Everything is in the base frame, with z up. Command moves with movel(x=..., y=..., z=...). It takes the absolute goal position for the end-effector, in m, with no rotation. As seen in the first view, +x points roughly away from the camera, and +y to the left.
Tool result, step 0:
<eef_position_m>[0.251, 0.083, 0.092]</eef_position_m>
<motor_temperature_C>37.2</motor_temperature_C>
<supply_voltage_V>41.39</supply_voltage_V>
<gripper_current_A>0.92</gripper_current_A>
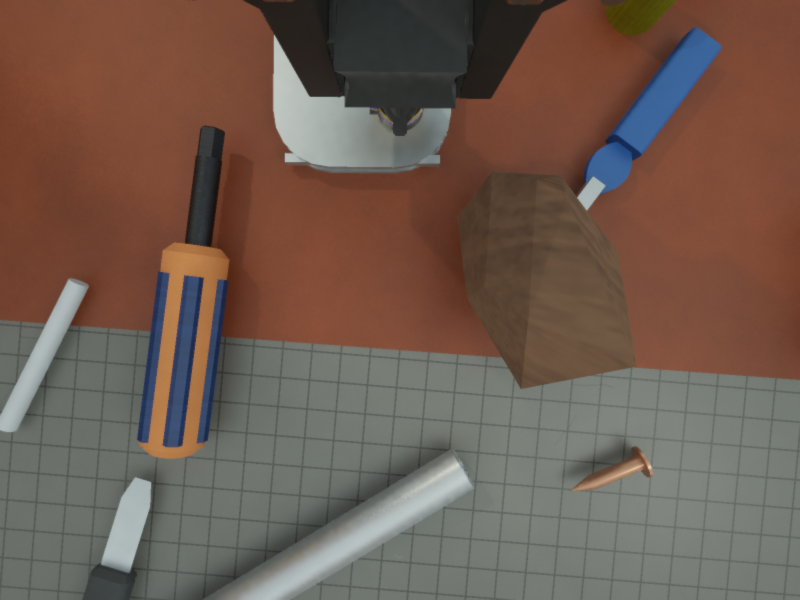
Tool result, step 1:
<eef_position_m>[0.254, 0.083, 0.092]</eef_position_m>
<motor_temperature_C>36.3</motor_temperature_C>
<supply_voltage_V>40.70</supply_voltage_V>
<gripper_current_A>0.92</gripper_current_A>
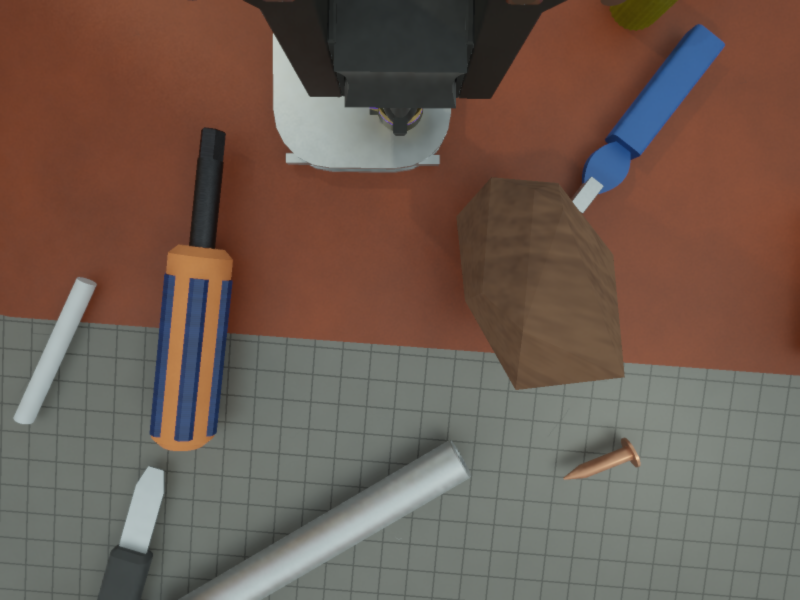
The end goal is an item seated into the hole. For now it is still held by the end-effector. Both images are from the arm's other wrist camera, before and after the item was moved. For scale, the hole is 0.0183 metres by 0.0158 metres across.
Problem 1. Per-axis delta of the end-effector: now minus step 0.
[0.003, 0.000, 0.000]
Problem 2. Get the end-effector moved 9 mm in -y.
movel(x=0.254, y=0.074, z=0.092)
